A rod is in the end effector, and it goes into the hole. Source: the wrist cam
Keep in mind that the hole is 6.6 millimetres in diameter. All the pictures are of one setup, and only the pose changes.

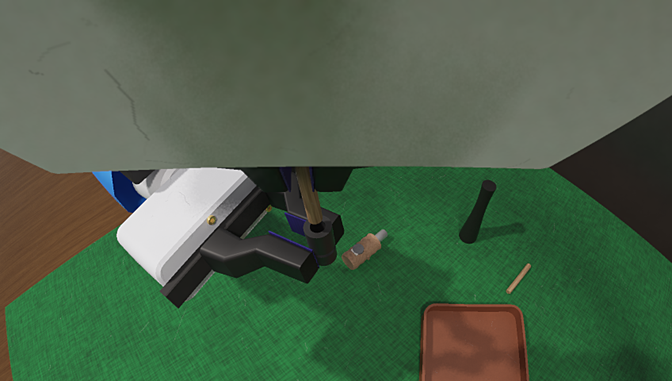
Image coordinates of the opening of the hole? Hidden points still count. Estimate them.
(317, 226)

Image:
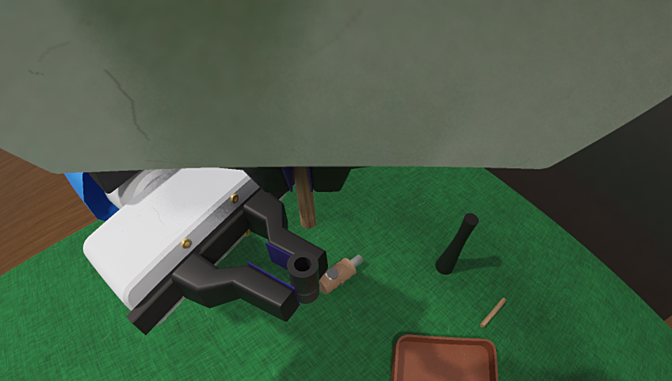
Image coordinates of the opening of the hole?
(302, 264)

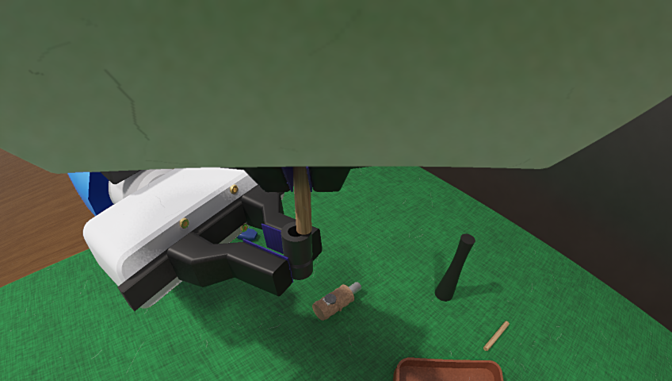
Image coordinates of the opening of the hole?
(296, 231)

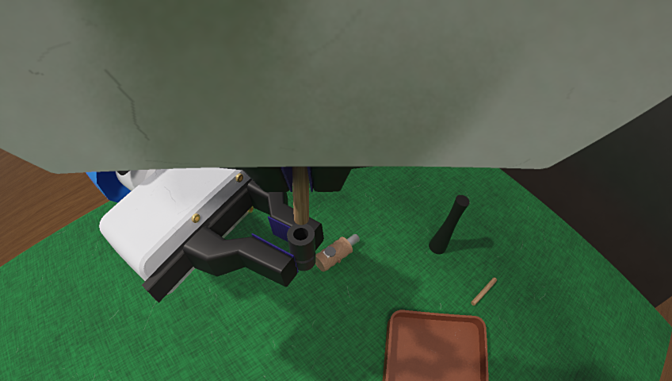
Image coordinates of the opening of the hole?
(300, 234)

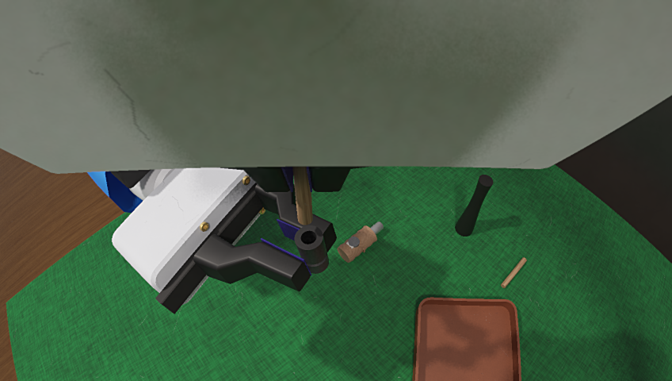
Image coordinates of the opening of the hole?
(308, 237)

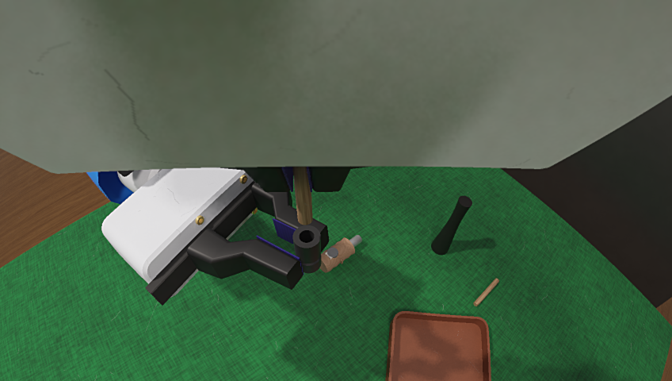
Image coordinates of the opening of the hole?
(306, 236)
